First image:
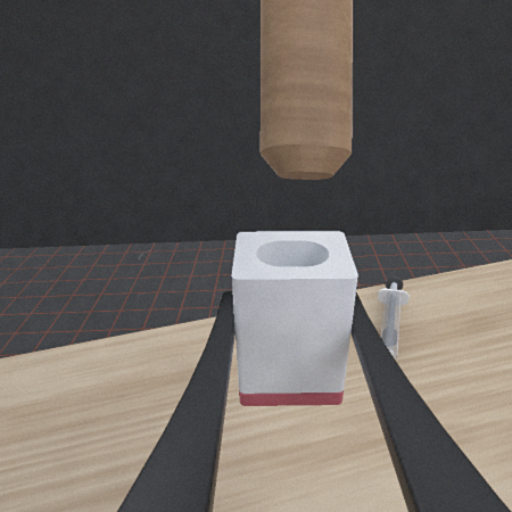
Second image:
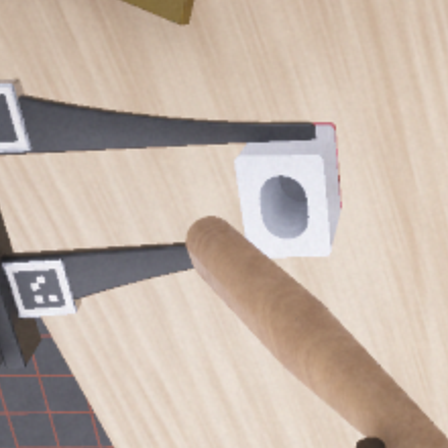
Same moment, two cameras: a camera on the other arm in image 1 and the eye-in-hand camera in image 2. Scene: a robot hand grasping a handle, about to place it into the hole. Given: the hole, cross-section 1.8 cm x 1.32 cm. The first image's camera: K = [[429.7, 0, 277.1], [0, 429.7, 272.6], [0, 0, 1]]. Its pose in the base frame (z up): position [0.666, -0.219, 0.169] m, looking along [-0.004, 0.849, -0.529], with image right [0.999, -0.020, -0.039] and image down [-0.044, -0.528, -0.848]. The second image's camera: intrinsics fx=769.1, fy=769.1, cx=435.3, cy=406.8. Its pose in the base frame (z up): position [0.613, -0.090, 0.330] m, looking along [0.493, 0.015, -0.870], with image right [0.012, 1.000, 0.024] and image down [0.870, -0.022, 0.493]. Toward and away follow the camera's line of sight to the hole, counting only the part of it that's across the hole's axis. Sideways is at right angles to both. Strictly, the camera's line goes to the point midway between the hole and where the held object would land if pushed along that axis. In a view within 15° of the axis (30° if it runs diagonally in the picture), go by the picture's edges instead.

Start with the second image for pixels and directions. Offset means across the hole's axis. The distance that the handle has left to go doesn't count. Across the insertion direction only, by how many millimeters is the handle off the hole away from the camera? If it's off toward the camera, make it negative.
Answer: +9.5 mm

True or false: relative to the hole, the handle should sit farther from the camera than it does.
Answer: False
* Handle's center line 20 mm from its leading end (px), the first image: (306, 65)

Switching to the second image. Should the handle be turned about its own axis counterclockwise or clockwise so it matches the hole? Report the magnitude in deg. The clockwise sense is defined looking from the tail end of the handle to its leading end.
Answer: 9 degrees clockwise

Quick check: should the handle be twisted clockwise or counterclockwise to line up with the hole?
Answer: clockwise
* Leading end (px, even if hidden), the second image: (208, 244)
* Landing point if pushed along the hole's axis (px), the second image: (228, 212)
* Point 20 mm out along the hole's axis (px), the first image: (294, 173)
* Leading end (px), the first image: (305, 175)
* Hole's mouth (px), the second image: (284, 208)
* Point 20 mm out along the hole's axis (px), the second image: (273, 232)
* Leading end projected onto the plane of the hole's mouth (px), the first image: (301, 287)
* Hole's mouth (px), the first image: (292, 253)

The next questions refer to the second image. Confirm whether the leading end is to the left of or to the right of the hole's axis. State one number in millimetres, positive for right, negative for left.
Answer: -12.1
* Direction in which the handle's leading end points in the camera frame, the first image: [0.00, 1.00, 0.03]
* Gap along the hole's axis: 24.9 mm

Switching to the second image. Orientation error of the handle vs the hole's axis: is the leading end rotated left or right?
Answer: Left

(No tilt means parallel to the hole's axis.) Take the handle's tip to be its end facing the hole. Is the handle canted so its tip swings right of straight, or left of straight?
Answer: Left
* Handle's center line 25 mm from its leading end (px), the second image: (243, 277)

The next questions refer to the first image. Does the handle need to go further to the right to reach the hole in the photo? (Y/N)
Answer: N

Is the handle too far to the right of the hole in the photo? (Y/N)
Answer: Y

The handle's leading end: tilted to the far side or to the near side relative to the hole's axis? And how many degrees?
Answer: 30 degrees to the near side

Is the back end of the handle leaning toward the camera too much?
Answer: No
